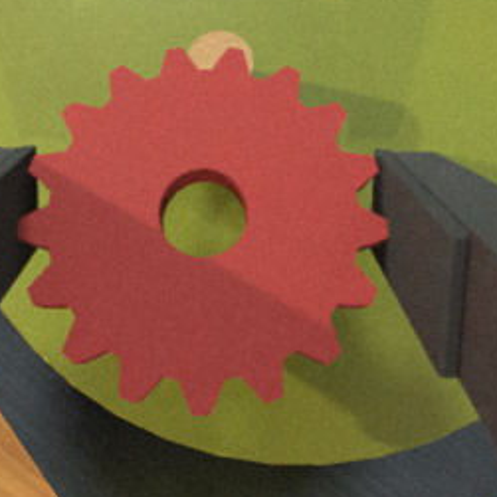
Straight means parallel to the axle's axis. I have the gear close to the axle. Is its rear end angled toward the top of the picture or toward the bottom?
Top

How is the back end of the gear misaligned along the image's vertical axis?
Tilted up

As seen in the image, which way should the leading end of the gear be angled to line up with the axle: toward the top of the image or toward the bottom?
top

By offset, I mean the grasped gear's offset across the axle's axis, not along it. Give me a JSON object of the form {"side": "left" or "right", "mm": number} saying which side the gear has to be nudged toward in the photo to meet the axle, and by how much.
{"side": "right", "mm": 2.5}

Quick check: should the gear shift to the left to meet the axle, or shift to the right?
It should shift to the right.

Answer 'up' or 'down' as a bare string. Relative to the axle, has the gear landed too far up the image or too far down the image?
down
